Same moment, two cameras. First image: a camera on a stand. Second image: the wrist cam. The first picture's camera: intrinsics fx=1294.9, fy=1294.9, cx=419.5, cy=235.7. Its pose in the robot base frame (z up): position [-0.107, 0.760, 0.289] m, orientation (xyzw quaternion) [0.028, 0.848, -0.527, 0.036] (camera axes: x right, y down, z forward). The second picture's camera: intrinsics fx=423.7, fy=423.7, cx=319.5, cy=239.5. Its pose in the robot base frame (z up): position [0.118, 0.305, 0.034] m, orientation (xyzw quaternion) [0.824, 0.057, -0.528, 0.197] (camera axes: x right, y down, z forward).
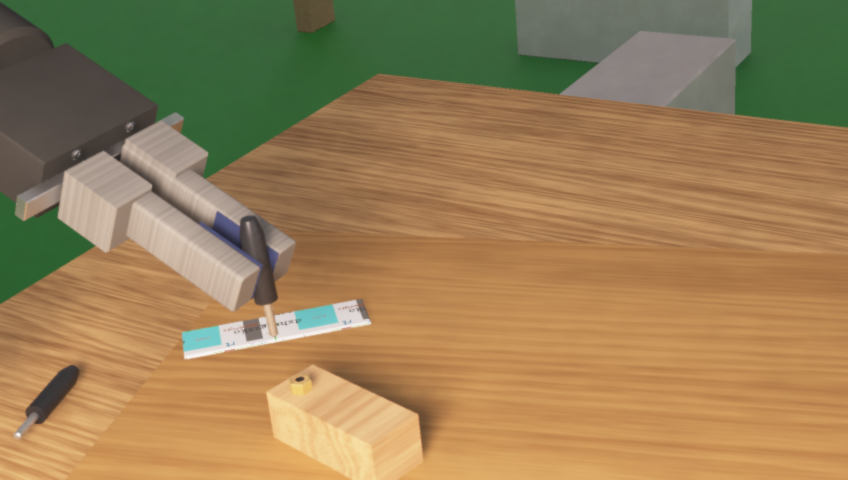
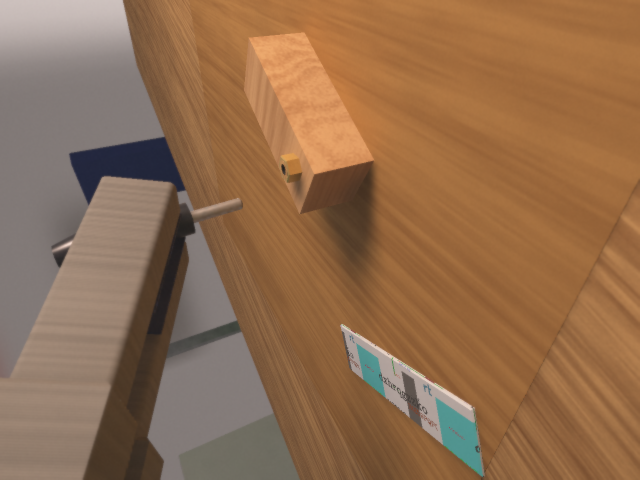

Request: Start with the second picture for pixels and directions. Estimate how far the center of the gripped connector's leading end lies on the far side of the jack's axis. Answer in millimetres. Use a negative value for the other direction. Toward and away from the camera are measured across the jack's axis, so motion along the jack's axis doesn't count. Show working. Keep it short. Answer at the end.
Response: The second picture: tip at (241, 203), jack at (283, 169)
The first picture: tip at (274, 335), jack at (299, 379)
Let g be the gap along the axis, d the offset away from the second picture's camera, and s the offset downward in the second picture
s ≈ 8.2 mm
In the second picture it looks 16.6 mm out along the axis: 0.95 g + 0.33 d - 0.01 s = 16.6
In the first picture it looks -8.2 mm across the axis (right is positive): 0.99 d - 0.1 s = -8.2
Solving: g = 20.1 mm, d = -7.5 mm
Answer: -7.5
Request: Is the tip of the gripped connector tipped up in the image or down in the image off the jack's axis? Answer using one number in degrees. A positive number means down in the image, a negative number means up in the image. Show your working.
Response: Tip at (241, 203)
50 mm back along its center line: (83, 249)
If it were straight, that would be at (81, 241)
The difference has a component of 7.1 px down in the image
At about 3.39 px/mm, that's 7.1 / 3.39 = 2.1 mm
Its tail end leans asin(2.1 / 50) = 2° that way, so its tip points up in the image
Answer: -2
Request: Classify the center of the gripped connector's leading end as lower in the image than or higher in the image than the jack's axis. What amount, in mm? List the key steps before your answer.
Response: Tip at (241, 203), jack at (283, 169)
Gap along the axis ≈ 20.2 mm
Pushed straight in, it lands at (295, 190)
Its miss has a component of 22.6 px down in the image
Scale that way ≈ 2.76 px/mm
Offset = 22.6 / 2.76 = 8.2 mm
Answer: 8.2 mm lower
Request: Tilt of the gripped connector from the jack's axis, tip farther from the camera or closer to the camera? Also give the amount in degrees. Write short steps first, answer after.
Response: Tip at (241, 203)
50 mm back along its center line: (83, 249)
If it were straight, that would be at (81, 241)
The difference has a component of 1.1 px closer to the camera
At about 0.47 px/mm, that's 1.1 / 0.47 = 2.3 mm
Its tail end leans asin(2.3 / 50) = 3° that way, so its tip points farther from the camera
Answer: 3° farther
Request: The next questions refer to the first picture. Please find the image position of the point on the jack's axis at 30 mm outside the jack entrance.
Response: (290, 321)
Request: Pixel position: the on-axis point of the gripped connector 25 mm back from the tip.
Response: (263, 285)
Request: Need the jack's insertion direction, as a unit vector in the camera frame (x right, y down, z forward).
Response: [0.09, 0.89, 0.44]
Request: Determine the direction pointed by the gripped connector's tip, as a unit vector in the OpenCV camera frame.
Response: [0.15, 0.90, 0.41]
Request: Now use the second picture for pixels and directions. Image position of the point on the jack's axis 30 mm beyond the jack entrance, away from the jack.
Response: (203, 187)
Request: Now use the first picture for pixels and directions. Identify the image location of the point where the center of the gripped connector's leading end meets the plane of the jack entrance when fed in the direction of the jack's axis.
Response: (280, 373)
